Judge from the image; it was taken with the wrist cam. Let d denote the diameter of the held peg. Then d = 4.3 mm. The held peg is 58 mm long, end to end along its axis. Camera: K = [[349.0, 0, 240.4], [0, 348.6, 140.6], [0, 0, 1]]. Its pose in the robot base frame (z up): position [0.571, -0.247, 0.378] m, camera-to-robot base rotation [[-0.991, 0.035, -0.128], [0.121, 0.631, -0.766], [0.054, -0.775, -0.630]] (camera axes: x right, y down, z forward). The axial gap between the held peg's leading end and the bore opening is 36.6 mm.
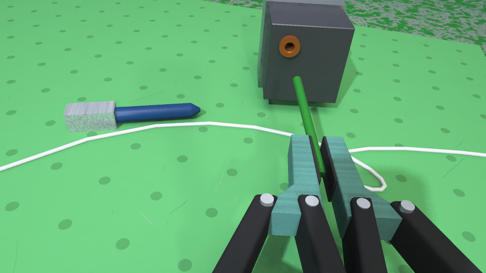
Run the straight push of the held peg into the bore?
Not yet. Tilt the held peg's back end 14.2° toward the camera, pivoting on its tip. Move the held peg 0.9 mm toward the camera. Then guide it straight in.
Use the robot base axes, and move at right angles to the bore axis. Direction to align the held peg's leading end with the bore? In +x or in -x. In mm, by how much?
+x, 0.4 mm
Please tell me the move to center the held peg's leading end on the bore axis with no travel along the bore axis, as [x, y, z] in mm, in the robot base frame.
[0.4, -0.1, 0.8]
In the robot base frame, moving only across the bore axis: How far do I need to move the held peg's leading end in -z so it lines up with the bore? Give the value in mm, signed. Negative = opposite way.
-0.8
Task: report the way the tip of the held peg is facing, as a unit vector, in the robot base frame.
[-0.03, -0.97, 0.22]
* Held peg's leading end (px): (296, 79)
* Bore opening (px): (289, 47)
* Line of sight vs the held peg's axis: 44.2°
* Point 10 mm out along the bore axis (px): (291, 55)
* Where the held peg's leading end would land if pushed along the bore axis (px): (290, 49)
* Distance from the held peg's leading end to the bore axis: 0.9 mm
